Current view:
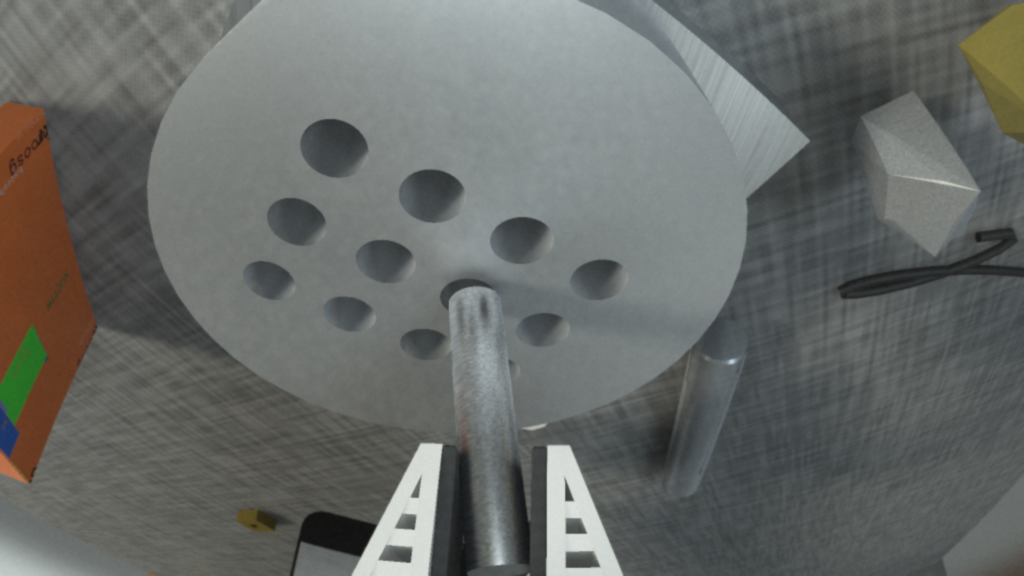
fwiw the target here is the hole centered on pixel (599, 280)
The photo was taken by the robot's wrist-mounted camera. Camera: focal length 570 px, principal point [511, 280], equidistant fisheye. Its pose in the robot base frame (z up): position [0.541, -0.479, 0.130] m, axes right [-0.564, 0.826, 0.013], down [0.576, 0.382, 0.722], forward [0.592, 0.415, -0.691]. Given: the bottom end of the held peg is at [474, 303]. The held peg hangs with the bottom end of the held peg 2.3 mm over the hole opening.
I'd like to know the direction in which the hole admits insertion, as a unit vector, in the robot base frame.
[0.00, 0.00, -1.00]

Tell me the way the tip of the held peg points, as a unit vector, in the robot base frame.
[0.00, -0.11, -0.99]

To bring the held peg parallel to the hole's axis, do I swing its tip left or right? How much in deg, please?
5° right

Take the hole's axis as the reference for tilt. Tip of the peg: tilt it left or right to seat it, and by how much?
Right by 5°

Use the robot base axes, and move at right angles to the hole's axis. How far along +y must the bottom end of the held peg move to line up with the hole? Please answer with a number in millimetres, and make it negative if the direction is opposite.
17.1

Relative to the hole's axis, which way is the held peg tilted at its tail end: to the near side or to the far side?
far side

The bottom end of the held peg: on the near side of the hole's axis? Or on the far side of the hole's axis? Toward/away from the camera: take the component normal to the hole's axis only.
far side

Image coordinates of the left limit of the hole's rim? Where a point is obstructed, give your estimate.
[570, 282]

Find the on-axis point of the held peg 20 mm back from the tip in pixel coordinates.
[483, 399]

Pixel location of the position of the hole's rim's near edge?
[600, 259]

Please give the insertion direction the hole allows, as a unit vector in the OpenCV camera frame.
[-0.01, -0.72, 0.69]

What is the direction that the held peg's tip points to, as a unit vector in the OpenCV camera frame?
[-0.11, -0.76, 0.64]

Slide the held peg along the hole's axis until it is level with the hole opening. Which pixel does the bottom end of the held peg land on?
[475, 294]

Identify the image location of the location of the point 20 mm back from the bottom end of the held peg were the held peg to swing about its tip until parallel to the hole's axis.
[471, 395]
